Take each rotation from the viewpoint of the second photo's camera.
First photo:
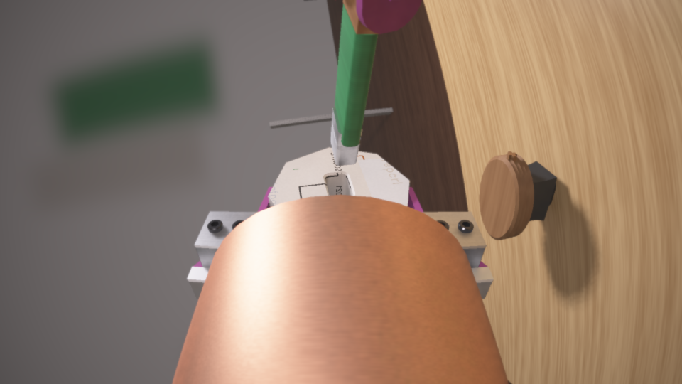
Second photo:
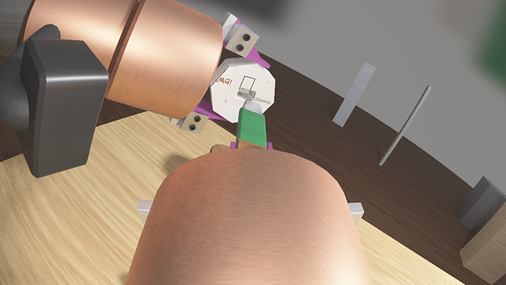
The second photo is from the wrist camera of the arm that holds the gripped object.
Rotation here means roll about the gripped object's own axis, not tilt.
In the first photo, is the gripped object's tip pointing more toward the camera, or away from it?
Away

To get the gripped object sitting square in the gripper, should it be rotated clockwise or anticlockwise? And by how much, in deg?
Anticlockwise, 21.8 deg
